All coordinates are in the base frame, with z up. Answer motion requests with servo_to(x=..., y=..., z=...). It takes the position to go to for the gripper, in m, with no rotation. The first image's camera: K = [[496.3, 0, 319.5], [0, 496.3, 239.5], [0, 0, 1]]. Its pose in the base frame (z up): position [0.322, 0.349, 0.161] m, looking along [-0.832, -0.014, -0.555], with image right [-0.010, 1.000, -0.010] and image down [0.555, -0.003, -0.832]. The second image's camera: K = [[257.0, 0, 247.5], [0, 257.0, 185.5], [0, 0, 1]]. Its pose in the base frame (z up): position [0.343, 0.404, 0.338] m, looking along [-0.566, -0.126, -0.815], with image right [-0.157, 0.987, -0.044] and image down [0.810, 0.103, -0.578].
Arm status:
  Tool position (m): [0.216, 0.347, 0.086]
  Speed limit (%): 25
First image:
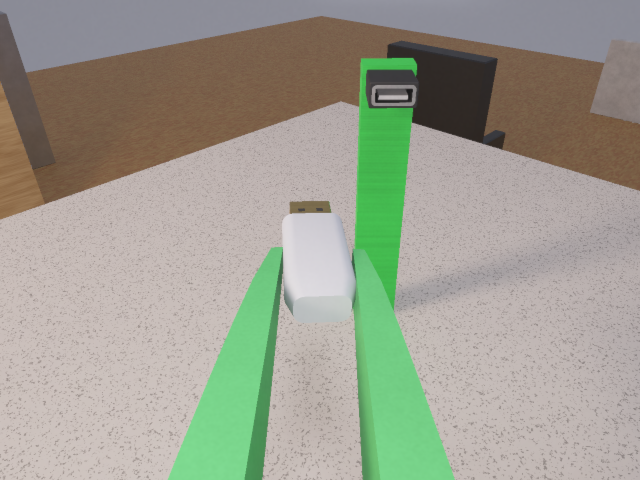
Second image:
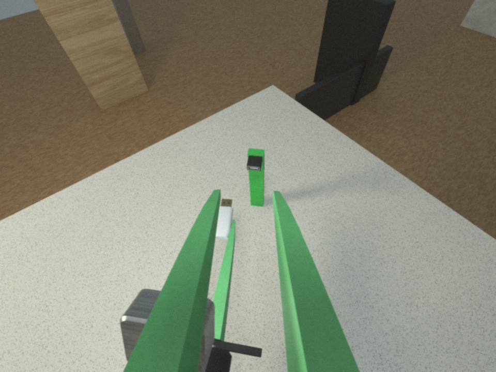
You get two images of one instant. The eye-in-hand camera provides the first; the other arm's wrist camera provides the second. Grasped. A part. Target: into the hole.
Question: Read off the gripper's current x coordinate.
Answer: 0.216
